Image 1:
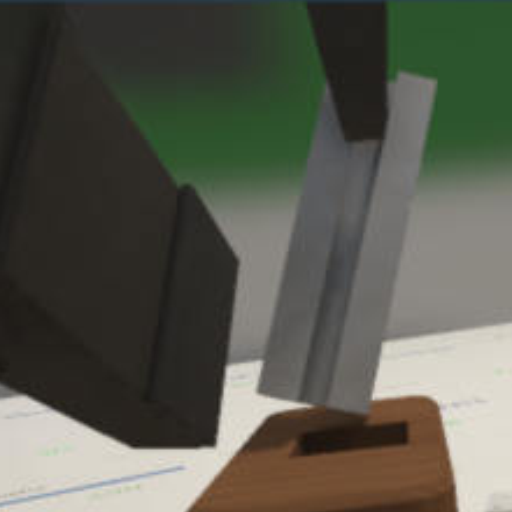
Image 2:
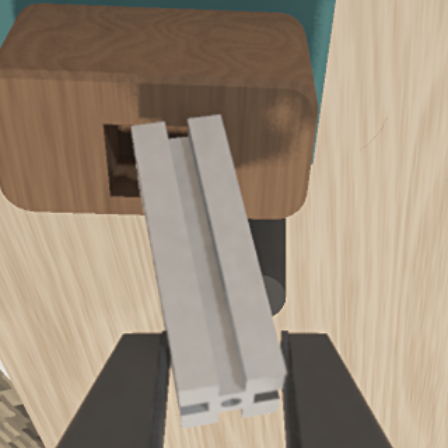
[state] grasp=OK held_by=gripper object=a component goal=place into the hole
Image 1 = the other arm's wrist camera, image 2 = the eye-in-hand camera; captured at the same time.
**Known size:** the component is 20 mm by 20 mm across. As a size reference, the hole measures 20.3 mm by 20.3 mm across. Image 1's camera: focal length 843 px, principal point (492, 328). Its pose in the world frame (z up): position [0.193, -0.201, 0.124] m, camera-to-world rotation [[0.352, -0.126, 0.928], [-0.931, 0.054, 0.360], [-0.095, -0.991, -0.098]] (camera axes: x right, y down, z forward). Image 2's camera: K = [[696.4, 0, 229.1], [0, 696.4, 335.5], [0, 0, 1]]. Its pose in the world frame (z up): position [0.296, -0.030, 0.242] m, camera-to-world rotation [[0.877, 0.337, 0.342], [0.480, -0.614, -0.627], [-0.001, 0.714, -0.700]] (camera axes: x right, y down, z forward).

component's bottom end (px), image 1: (315, 405)
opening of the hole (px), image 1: (352, 438)
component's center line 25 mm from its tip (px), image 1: (343, 277)
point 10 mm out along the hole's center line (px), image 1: (346, 383)
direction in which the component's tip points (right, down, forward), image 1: [-0.18, 0.97, -0.14]
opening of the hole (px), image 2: (148, 163)
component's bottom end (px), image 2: (177, 151)
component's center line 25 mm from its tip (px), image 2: (196, 238)
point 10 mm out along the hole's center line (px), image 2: (144, 186)
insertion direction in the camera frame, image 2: [0.00, -0.71, 0.70]
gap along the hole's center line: 5.4 mm
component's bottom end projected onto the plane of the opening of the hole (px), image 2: (178, 139)
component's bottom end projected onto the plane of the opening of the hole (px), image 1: (319, 433)

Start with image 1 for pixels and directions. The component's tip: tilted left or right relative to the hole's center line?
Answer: left

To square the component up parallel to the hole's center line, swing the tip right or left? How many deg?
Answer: 18.4° right

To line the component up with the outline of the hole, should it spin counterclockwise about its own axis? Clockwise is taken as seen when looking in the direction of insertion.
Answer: no

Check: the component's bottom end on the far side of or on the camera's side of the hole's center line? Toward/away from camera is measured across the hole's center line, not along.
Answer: far side

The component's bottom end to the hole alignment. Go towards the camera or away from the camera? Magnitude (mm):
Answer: 8.4 mm towards

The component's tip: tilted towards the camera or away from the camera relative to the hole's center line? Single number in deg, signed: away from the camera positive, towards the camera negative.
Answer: -10.6
